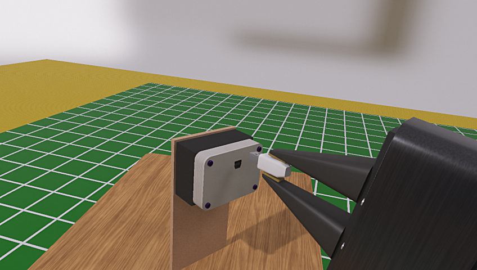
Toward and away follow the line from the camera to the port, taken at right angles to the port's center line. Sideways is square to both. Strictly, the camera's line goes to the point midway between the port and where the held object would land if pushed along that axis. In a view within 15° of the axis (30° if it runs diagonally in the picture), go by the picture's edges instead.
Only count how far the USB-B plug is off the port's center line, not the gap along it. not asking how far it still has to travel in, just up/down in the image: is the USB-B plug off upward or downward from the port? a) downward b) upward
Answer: b

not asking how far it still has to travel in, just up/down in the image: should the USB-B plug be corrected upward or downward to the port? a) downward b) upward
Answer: a

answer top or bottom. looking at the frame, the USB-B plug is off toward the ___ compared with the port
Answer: top

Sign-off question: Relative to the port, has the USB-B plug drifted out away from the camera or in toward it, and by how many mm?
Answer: In toward the camera, 6.7 mm

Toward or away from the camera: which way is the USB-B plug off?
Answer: Toward the camera

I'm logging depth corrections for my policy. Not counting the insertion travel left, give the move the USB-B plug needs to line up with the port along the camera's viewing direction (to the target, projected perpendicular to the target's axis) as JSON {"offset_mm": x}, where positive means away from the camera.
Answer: {"offset_mm": 6.7}
